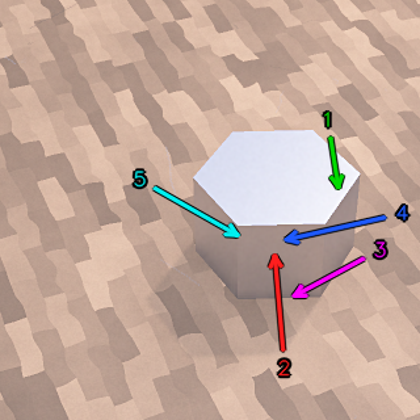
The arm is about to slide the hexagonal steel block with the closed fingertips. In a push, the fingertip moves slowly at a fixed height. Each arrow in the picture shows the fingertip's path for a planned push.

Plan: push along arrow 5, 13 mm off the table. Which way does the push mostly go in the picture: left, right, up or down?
right

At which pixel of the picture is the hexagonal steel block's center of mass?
[275, 213]

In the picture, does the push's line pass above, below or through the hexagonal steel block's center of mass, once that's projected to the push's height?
Below it

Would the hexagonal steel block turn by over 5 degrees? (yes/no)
yes
